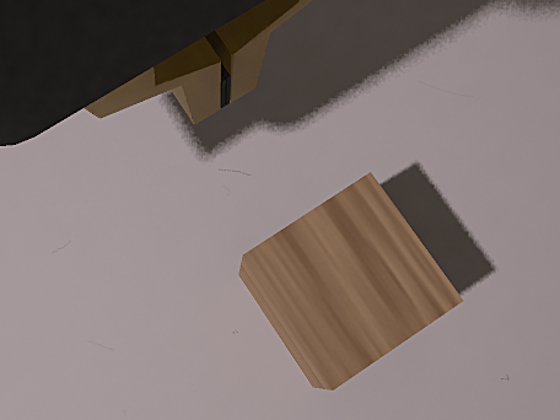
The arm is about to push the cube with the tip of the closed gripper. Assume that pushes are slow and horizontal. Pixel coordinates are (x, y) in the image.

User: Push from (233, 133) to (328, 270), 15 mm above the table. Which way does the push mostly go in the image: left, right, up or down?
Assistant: down

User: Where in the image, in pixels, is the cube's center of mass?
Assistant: (339, 286)

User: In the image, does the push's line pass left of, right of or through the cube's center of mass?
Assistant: Through it

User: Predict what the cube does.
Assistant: It slides along with almost no turn.
